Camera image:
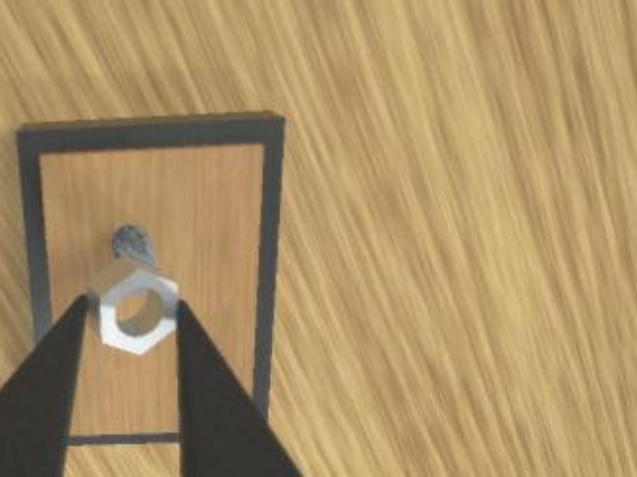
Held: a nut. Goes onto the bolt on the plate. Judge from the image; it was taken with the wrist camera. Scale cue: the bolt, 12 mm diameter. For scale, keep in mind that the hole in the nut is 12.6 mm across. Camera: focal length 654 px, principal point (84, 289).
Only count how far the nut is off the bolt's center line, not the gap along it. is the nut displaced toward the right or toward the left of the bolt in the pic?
toward the left

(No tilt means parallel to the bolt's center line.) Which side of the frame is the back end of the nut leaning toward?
Right

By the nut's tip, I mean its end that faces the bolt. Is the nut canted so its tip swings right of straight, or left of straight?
Left

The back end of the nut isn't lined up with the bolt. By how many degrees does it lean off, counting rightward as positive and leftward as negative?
+20°
